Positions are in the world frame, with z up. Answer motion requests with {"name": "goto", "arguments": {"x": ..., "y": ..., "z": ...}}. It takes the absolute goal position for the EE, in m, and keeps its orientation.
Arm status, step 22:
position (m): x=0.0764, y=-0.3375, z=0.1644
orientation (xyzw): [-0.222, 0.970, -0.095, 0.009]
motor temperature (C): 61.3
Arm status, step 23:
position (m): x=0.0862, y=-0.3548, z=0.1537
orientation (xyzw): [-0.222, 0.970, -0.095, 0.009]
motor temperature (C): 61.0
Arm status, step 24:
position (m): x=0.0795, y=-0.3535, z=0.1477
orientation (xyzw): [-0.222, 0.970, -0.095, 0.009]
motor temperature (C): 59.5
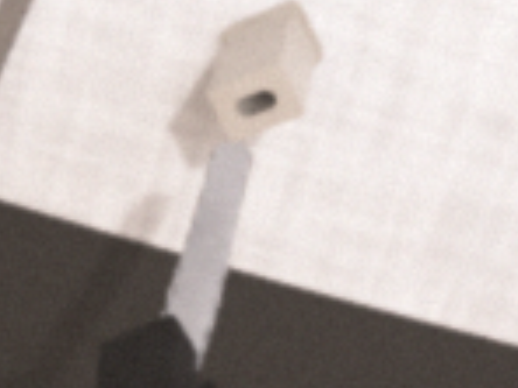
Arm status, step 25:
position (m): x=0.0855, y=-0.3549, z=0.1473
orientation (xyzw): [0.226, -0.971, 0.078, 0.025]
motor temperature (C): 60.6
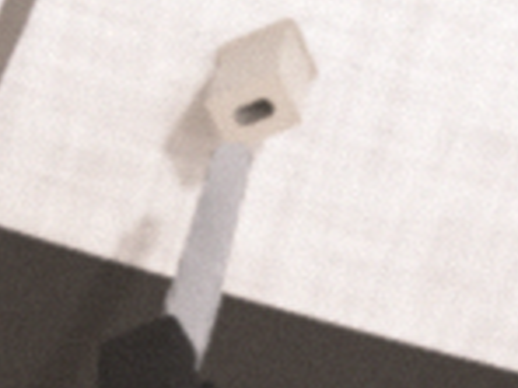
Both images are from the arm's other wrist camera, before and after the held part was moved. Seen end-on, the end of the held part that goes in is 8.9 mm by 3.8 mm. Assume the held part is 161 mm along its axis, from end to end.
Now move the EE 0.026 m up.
{"name": "goto", "arguments": {"x": 0.0855, "y": -0.3549, "z": 0.1733}}
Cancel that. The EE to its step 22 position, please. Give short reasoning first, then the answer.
Now at x=0.0855, y=-0.3549, z=0.1473
Move by x=-0.0091, y=0.0174, z=0.0171
x: 0.0855 - 0.0091 = 0.0764
y: -0.3549 + 0.0174 = -0.3375
z: 0.1473 + 0.0171 = 0.1644
Answer: {"name": "goto", "arguments": {"x": 0.0764, "y": -0.3375, "z": 0.1644}}
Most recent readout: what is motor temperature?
60.6 C
